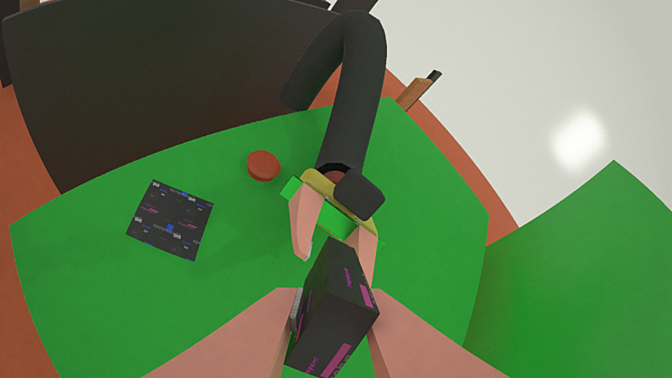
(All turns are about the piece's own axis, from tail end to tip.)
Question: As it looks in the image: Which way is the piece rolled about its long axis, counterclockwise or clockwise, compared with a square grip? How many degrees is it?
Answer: clockwise, 26.4°
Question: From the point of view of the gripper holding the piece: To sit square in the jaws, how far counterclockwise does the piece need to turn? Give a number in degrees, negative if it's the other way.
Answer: 26.4
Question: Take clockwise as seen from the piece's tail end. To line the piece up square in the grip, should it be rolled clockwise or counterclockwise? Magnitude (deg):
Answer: counterclockwise, 26.4°
